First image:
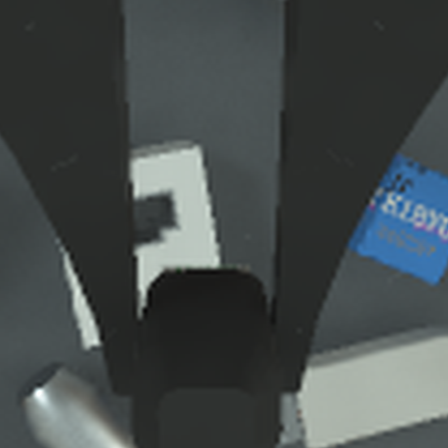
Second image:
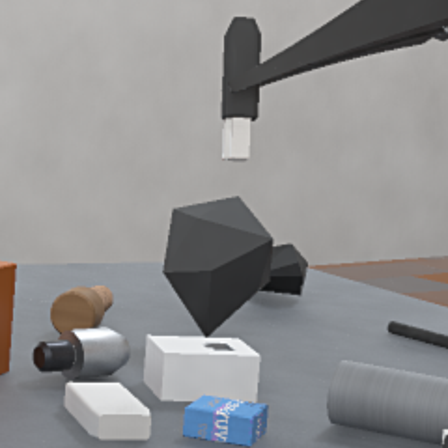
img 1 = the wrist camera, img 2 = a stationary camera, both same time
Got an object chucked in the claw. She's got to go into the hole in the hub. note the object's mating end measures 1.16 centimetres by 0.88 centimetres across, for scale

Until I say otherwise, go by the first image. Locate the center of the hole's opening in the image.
(142, 215)
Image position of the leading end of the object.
(205, 288)
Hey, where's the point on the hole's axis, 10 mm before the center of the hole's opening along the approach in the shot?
(150, 223)
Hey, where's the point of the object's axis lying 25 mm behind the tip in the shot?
(206, 341)
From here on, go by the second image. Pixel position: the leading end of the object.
(238, 159)
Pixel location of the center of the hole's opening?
(220, 346)
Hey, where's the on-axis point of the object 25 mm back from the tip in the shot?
(240, 92)
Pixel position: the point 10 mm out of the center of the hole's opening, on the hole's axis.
(222, 320)
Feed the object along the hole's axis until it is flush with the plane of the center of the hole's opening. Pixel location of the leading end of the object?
(221, 346)
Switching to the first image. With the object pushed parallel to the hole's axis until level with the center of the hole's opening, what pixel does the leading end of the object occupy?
(138, 214)
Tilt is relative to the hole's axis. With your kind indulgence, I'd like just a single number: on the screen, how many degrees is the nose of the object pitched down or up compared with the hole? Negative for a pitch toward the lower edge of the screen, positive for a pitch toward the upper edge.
+2°
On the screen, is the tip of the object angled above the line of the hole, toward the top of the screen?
Yes
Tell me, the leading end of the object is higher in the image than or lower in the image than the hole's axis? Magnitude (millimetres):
0 mm
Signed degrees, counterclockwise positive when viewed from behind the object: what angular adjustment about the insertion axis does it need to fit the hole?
+9
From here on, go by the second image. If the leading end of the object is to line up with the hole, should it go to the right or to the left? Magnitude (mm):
0 mm
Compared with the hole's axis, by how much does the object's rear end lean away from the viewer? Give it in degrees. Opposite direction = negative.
+10
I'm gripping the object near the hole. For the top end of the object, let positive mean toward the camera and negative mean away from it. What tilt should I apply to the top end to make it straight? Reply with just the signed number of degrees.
10
